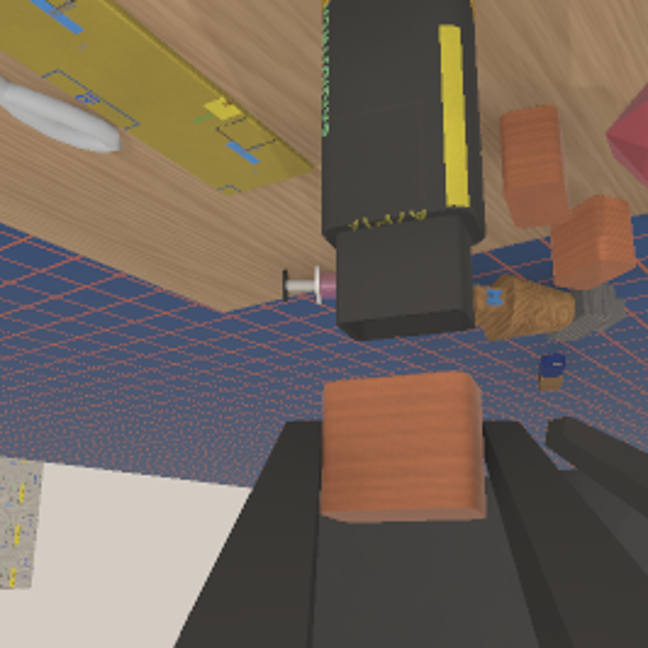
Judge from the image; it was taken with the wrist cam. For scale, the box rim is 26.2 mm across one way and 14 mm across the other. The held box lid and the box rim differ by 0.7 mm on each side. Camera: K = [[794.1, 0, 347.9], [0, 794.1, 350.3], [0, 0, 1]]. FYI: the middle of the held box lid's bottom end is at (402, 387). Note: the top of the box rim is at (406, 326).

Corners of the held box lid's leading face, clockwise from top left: (317, 381), (467, 368), (484, 393), (347, 404)
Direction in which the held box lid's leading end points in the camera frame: [0.01, -0.95, 0.32]
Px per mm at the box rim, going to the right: 5.0
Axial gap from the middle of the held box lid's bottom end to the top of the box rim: 12.1 mm
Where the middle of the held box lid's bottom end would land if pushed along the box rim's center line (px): (401, 330)
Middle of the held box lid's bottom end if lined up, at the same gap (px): (407, 384)
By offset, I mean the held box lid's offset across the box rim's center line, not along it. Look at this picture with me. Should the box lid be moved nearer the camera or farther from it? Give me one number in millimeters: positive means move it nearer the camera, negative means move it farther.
+3.0 mm
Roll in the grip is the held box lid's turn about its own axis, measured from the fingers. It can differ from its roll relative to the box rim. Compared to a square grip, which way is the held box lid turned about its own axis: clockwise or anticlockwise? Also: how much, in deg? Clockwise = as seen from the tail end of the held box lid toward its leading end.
Anticlockwise, 19.0 deg
